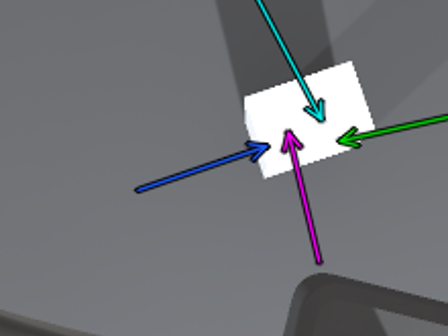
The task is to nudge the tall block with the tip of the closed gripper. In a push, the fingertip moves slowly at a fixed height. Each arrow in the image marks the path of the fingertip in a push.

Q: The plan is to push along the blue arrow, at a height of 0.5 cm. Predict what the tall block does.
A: It slides along with almost no turn.
